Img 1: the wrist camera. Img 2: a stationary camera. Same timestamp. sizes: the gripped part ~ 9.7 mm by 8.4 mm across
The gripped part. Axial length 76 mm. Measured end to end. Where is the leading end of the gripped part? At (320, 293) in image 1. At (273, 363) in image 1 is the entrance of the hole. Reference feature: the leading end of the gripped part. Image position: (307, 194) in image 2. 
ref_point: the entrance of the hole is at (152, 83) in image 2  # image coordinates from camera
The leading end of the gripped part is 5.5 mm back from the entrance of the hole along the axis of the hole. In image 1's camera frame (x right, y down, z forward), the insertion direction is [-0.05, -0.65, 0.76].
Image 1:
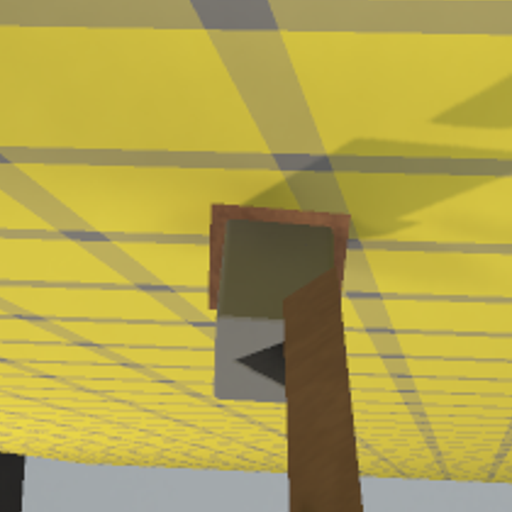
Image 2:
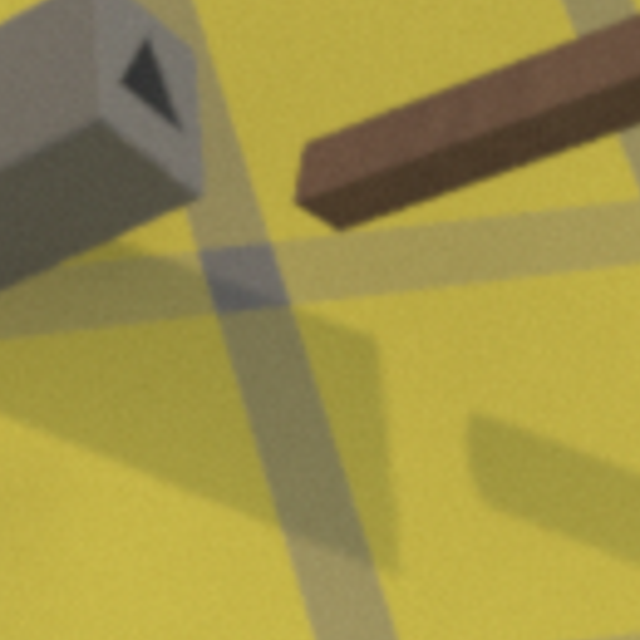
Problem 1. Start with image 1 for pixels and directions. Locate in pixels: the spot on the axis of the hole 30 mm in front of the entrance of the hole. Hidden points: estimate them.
(268, 495)
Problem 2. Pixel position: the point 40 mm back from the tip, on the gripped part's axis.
(334, 466)
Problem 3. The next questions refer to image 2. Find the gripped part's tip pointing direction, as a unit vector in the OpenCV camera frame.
[-0.77, 0.27, 0.58]
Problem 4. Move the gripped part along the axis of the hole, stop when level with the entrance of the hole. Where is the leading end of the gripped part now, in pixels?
(260, 216)
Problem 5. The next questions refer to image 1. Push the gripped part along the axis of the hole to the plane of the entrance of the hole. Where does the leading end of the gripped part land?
(320, 272)
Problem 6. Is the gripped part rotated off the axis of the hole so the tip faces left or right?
Left
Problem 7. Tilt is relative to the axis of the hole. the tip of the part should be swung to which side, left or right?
right
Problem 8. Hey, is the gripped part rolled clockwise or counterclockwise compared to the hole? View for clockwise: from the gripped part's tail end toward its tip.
Counterclockwise
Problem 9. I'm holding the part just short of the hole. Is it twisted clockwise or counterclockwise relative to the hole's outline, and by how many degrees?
Counterclockwise, 11 degrees.
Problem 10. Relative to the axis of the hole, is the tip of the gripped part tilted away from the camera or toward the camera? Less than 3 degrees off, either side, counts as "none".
Away
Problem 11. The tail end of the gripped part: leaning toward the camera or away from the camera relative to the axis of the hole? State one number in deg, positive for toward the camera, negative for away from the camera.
+4
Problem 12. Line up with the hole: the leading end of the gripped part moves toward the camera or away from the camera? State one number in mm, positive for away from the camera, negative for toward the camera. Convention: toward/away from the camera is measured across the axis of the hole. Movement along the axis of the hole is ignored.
+17.7
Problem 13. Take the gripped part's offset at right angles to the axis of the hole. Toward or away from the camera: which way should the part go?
Away from the camera
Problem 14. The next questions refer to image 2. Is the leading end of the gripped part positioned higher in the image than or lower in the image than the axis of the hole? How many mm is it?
Lower, 16.4 mm
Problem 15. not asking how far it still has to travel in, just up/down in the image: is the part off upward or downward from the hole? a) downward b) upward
a
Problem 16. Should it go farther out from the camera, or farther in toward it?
Farther in toward the camera, 9.6 mm.
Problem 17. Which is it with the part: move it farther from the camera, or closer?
Move it closer to the camera, 9.6 mm.
